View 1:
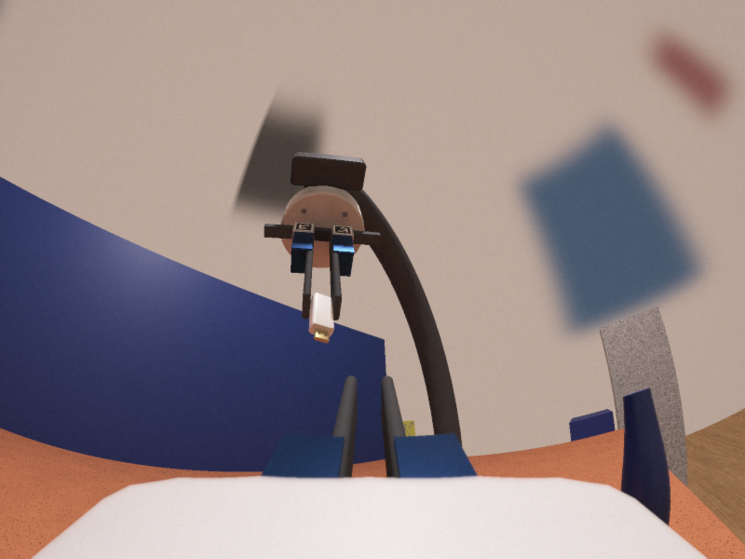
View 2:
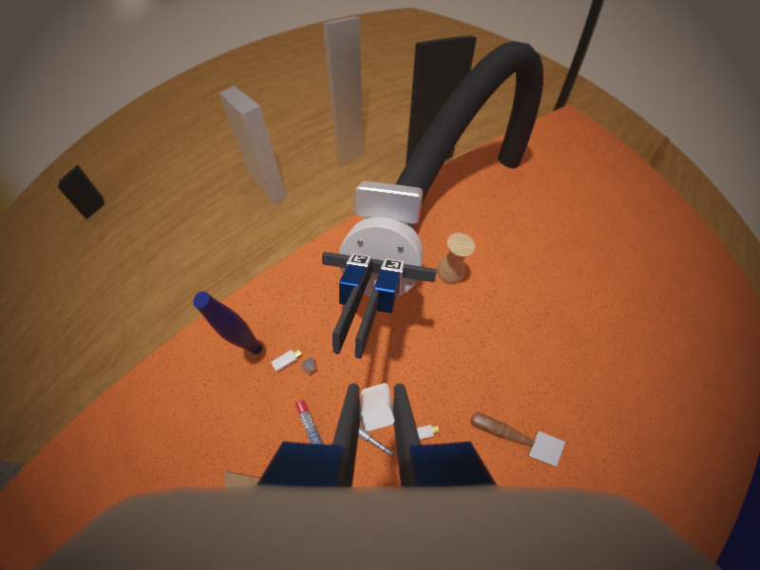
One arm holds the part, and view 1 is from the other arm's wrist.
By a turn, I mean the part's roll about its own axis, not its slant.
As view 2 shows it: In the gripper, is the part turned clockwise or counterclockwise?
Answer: Counterclockwise
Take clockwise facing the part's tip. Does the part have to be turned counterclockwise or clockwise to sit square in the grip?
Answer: Counterclockwise
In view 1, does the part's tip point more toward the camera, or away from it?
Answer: Toward
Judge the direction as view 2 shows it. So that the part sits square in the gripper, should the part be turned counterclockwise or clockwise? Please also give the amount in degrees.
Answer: 18° clockwise
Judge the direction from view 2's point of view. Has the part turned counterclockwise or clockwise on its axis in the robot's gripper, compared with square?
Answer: Counterclockwise
